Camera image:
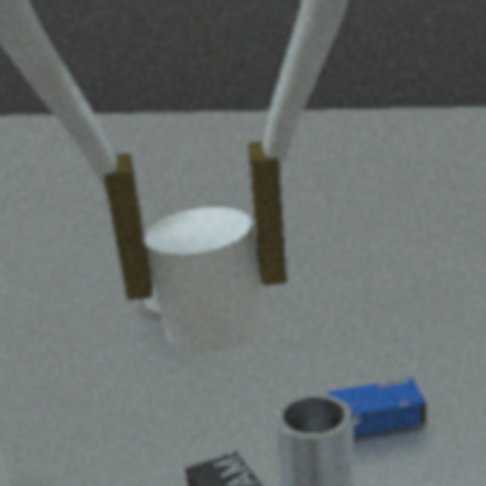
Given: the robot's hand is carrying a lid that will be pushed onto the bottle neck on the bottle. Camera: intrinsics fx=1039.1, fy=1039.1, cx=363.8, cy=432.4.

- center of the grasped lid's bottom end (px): [216, 325]
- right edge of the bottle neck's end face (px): [351, 412]
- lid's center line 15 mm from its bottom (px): [205, 268]
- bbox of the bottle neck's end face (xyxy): [276, 393, 351, 438]
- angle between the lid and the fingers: 8°
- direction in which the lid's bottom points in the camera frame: [0.09, 0.81, 0.58]
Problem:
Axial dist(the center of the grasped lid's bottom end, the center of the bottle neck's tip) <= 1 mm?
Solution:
no
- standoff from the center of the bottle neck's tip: 28.9 mm
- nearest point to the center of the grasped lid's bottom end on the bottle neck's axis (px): [309, 318]
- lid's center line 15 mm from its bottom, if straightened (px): [210, 269]
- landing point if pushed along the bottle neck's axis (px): [227, 422]
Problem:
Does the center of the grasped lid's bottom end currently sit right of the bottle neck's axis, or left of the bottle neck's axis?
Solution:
left
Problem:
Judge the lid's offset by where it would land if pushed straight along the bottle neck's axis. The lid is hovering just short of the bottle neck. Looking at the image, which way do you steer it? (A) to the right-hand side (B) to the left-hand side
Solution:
A
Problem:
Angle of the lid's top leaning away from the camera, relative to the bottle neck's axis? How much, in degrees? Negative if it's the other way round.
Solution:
3
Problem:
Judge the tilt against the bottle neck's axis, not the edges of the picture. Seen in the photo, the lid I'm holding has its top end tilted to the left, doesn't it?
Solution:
Yes
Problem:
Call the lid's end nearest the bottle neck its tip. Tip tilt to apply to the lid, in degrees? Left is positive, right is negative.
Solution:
+4°
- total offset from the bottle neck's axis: 22.1 mm
